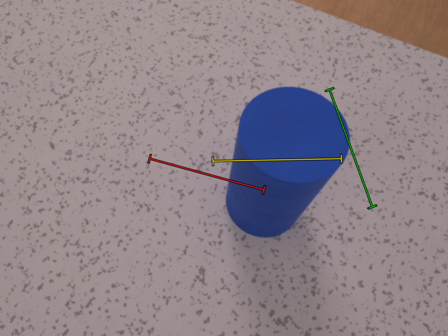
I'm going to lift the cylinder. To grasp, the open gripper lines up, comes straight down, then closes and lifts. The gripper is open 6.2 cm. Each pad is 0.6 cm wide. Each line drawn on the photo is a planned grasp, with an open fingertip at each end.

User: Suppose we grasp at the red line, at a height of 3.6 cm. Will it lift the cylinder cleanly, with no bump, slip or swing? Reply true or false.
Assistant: false
